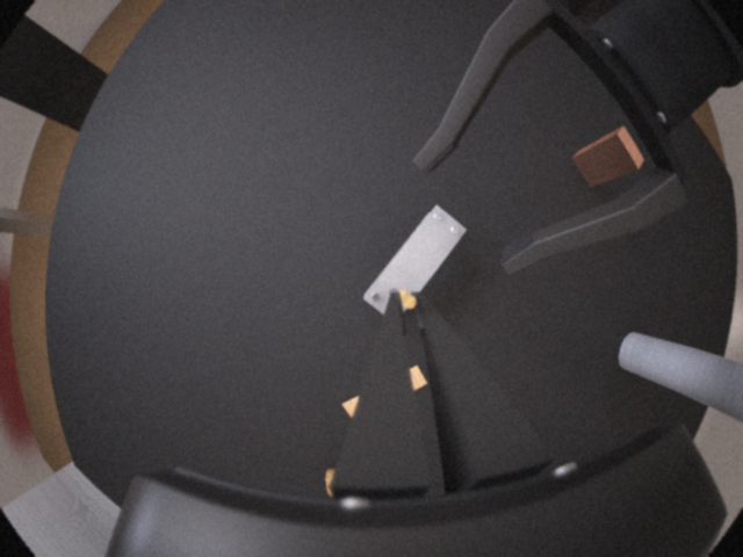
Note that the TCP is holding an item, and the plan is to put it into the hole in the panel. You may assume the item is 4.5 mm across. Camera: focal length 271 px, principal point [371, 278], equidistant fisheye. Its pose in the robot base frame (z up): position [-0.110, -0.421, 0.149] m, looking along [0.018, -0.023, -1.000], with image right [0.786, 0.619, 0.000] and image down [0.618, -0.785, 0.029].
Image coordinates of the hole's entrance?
[393, 293]

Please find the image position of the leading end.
[402, 293]

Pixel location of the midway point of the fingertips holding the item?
[405, 295]

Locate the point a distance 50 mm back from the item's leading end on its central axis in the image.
[407, 299]

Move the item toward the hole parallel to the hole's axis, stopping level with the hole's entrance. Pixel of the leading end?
[401, 293]

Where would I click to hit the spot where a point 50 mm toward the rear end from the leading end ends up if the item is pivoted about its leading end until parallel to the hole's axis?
[416, 304]

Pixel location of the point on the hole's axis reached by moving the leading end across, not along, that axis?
[394, 293]

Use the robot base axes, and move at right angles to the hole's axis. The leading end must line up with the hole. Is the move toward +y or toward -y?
-y

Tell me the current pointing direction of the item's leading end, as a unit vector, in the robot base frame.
[0.09, 0.02, -1.00]

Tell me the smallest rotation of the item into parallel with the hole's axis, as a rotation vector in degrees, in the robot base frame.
[-1, 5, 0]

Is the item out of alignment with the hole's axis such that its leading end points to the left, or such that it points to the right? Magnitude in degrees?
Right, 4°

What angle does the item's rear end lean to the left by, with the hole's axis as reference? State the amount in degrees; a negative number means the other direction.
4

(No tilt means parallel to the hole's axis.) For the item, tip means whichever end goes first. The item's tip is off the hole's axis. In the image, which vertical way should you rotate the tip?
Up
